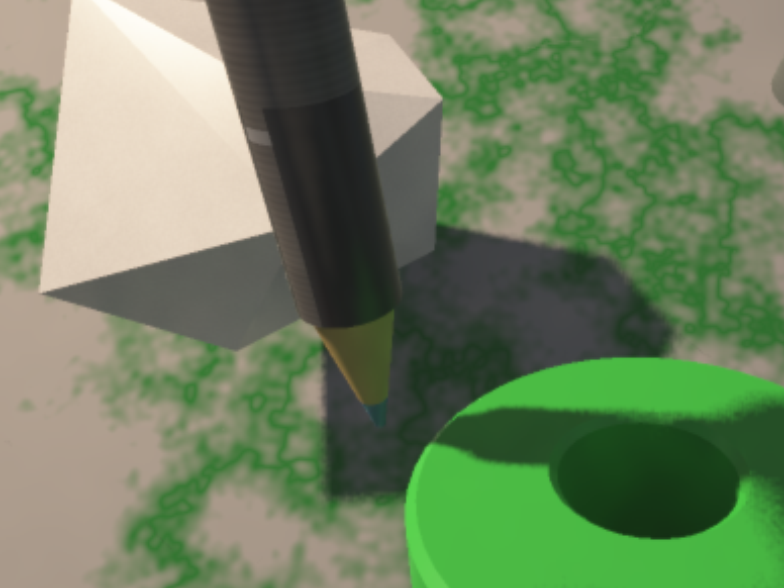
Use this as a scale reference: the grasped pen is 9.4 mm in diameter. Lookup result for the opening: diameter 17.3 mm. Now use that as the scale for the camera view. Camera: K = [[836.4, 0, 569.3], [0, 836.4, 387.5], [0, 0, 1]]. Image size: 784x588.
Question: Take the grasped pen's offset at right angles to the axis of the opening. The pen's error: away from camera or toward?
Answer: Away from the camera.
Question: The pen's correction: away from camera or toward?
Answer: Toward the camera.
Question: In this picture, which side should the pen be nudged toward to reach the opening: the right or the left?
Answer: It should be nudged toward the right.
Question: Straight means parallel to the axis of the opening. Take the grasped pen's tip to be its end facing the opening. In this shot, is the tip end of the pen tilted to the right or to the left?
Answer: It's tilted to the right.
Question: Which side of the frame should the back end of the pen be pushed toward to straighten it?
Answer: Right
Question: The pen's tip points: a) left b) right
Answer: b
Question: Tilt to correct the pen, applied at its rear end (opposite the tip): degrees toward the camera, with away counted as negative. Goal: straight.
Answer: -4°
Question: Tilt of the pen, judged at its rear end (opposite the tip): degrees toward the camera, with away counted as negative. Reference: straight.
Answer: 4°
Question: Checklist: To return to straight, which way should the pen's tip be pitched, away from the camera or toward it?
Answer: The tip should be pitched 4° toward the camera.
